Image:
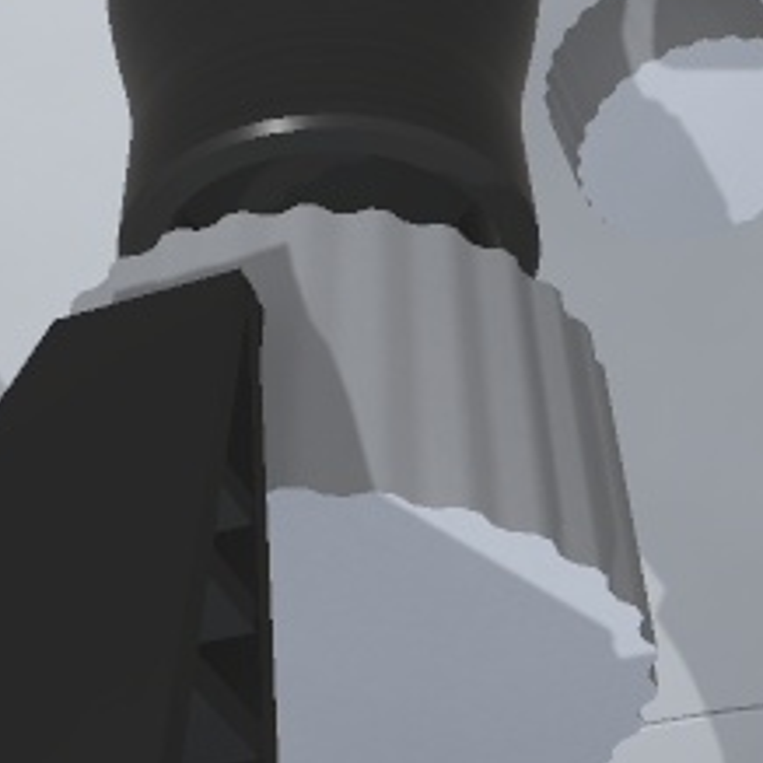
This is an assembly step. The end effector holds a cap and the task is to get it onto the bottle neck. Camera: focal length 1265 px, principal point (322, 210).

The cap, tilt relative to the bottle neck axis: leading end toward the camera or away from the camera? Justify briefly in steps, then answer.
If it were straight, the cap would be seen about 57° from end-on
It's seen about 51° from end-on
Its rear end leans 57 - 51 = 6° toward the camera, so its leading end points away from the camera
Final answer: Away
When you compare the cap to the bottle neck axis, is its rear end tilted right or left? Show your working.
Leading end at (323, 416)
20 mm back along its center line: (316, 644)
If it were straight, that would be at (327, 659)
The difference has a component of 10.6 px left
At about 14.48 px/mm, that's 10.6 / 14.48 = 0.7 mm
Its rear end leans asin(0.7 / 20) = 2° that way, so its leading end points right
Final answer: Left
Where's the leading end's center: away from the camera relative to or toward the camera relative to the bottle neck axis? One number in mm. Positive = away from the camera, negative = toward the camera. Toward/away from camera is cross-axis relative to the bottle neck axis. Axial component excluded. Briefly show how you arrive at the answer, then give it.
Leading end at (323, 416), bottle neck at (329, 274)
Gap along the axis ≈ 16.7 mm
Pushed straight on, it lands at (321, 257)
Its miss has a component of 17.1 px toward the camera
Scale that way ≈ 7.14 px/mm
Offset = 17.1 / 7.14 = 2.4 mm
Final answer: -2.4
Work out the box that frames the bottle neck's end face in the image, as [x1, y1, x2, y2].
[125, 128, 532, 389]
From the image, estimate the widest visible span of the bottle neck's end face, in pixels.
407 px
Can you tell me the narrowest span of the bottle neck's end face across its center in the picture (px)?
261 px
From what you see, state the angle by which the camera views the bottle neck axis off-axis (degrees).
50°
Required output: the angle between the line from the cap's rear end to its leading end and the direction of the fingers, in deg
0°
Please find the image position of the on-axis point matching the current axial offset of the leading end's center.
(332, 432)
